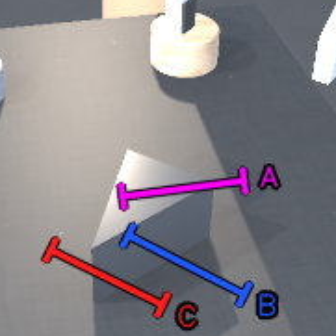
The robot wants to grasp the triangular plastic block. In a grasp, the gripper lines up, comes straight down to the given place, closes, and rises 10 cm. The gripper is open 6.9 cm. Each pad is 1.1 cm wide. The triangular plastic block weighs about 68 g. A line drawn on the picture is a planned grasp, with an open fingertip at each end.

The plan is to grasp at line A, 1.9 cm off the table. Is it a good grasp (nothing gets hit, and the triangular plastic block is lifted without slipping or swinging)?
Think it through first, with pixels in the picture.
Open fingertips: (122, 196) and (244, 180)
Way in: a finger hits the triangular plastic block at (121, 175).
Answer: No.
